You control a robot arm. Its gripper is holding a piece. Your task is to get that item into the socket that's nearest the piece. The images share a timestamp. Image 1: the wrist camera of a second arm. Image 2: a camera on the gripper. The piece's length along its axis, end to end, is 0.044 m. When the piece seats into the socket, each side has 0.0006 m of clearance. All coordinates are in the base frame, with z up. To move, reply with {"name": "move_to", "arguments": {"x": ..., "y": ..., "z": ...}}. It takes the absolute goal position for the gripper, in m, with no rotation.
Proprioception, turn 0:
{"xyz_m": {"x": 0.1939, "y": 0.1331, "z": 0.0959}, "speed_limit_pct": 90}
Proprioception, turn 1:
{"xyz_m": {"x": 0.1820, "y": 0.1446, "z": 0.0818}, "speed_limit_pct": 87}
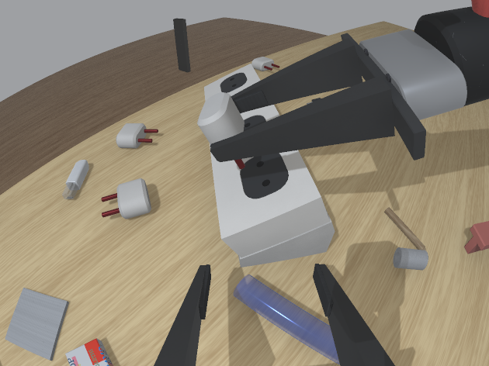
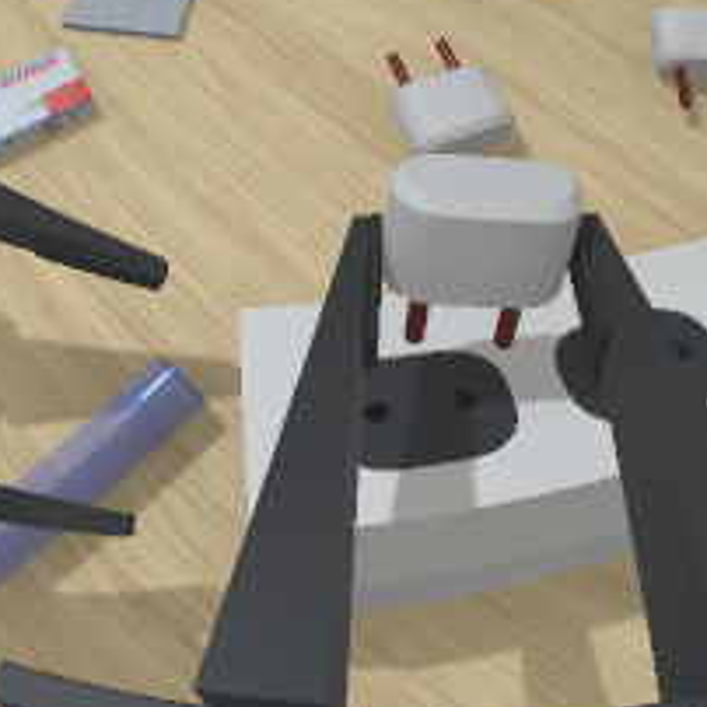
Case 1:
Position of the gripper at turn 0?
{"x": 0.1939, "y": 0.1331, "z": 0.0959}

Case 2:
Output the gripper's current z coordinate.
0.0818
